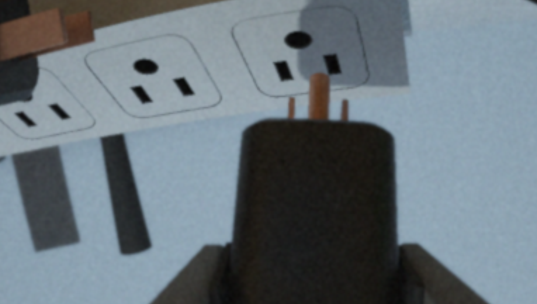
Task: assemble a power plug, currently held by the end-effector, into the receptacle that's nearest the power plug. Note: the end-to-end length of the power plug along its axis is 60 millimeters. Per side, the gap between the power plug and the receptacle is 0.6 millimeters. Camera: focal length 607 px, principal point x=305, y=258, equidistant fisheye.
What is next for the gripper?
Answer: Tilt the power plug's back end 2° to the right, pivoting on its tip. Turn it 13° anticlockwise, as seen from its back end. Shift the power plug 3.7 mm to the left and 0.8 mm further from the camera. Then guide it straight in.
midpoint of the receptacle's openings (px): x=303, y=55
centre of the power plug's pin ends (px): x=318, y=92
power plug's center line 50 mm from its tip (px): x=312, y=297
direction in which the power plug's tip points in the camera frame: [0.04, -0.94, 0.35]
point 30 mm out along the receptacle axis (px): x=303, y=159
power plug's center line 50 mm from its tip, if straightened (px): x=321, y=296
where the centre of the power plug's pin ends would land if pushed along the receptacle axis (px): x=318, y=53
